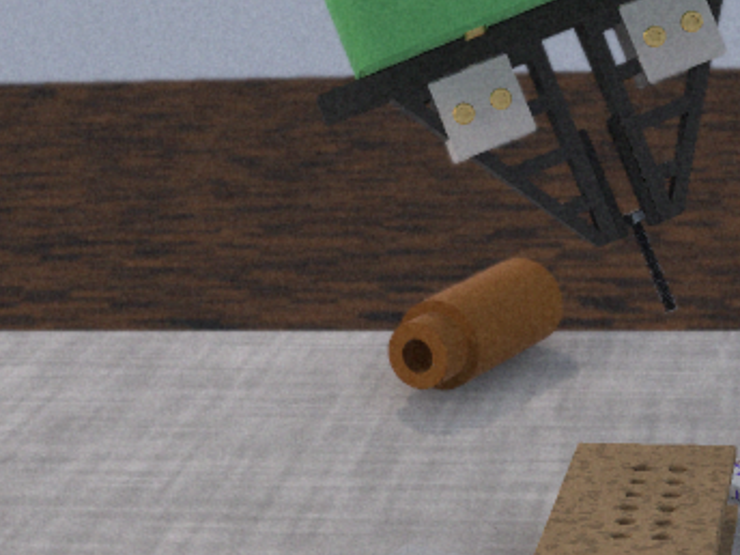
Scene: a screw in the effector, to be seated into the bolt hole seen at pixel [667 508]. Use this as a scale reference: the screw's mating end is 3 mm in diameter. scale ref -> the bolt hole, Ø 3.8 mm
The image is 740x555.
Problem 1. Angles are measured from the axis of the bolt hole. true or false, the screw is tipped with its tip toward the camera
true
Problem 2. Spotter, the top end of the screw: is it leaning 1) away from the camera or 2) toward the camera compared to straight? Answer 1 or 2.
1
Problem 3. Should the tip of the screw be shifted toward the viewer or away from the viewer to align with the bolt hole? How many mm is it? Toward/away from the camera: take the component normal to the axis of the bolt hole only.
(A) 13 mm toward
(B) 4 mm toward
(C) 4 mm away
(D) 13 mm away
B
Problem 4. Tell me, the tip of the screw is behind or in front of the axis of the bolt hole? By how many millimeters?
Behind, 4 mm
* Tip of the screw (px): (672, 310)
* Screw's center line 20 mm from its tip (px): (634, 219)
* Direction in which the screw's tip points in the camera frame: [0.37, 0.92, -0.07]
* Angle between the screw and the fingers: 0°
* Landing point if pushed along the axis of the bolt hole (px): (678, 501)
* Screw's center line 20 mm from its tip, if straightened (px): (668, 214)
